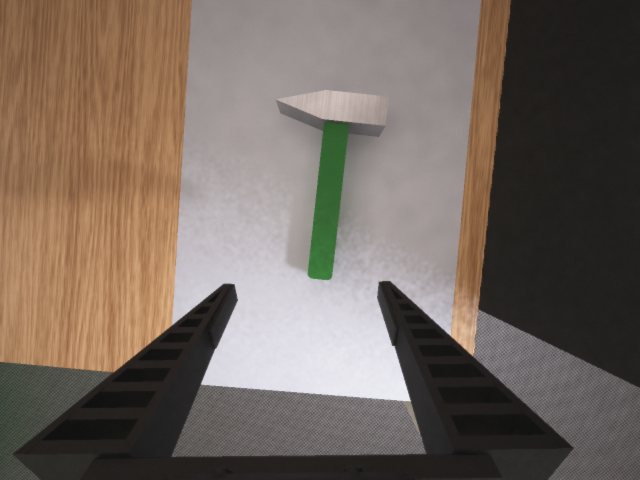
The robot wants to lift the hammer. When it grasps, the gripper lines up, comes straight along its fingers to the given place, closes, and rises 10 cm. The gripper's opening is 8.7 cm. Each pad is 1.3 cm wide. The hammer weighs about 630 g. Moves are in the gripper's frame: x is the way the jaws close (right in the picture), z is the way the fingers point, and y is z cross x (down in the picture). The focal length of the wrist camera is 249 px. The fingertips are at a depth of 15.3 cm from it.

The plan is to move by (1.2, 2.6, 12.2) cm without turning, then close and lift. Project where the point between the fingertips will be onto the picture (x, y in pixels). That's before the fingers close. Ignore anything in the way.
(324, 239)

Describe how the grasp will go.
It swings in the fingers, since they grip too far from its center of mass.
